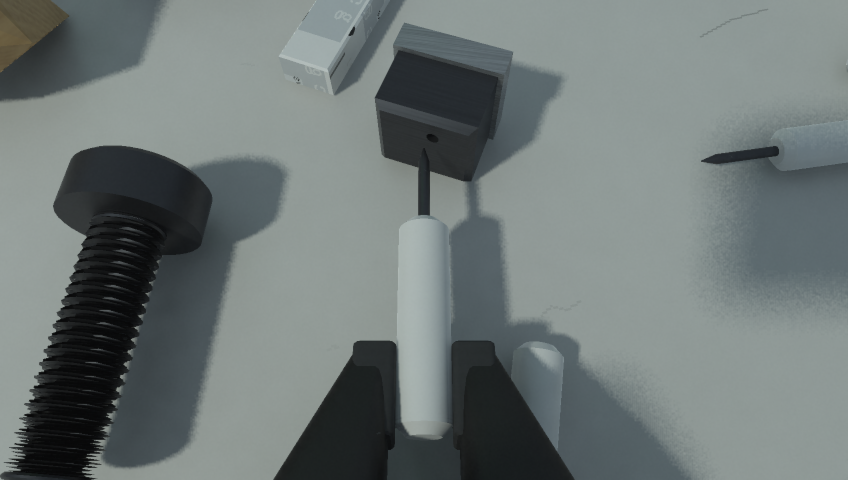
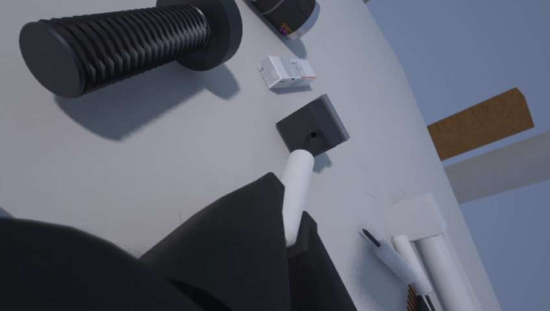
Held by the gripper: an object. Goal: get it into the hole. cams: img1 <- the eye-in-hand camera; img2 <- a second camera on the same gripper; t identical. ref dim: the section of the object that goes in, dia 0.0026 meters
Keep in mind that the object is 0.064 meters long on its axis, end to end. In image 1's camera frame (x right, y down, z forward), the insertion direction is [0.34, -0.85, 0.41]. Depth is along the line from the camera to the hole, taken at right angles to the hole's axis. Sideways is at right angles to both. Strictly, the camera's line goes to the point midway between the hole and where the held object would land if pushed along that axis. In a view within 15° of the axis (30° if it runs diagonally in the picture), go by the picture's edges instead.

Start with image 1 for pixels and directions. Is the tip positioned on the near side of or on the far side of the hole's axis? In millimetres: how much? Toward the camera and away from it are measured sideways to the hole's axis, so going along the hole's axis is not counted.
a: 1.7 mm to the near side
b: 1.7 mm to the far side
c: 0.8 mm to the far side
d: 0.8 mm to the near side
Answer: c
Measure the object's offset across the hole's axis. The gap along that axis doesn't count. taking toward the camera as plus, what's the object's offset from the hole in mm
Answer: -0.8 mm
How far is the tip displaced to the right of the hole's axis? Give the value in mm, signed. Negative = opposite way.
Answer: -0.9
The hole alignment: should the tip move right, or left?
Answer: Right
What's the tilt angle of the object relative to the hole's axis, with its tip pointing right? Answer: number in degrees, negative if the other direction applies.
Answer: -19
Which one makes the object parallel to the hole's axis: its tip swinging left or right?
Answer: Right
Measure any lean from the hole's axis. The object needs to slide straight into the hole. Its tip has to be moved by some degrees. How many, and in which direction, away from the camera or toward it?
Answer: 6 degrees, toward the camera.
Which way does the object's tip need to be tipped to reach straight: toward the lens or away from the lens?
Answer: Toward the lens, by 6°.
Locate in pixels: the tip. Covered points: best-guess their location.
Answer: (423, 148)
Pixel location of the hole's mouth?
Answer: (432, 138)
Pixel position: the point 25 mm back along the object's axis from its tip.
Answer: (423, 244)
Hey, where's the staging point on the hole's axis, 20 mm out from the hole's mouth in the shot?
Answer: (401, 209)
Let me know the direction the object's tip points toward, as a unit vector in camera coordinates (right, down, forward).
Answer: [0.00, -0.89, 0.46]
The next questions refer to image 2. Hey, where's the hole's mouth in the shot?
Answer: (313, 135)
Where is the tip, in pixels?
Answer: (309, 135)
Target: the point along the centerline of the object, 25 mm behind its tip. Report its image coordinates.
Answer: (300, 164)
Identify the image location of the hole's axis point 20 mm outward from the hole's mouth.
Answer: (297, 145)
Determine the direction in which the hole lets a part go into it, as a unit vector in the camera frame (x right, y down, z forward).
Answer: [0.46, -0.28, 0.84]
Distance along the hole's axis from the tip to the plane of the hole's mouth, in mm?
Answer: 3.0 mm
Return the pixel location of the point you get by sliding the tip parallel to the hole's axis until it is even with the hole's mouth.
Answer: (311, 133)
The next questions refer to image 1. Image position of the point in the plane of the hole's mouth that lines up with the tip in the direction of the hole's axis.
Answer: (428, 138)
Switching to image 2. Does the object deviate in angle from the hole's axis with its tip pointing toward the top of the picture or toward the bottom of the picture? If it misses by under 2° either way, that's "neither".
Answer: Up
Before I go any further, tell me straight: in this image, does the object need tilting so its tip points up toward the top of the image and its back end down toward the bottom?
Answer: No
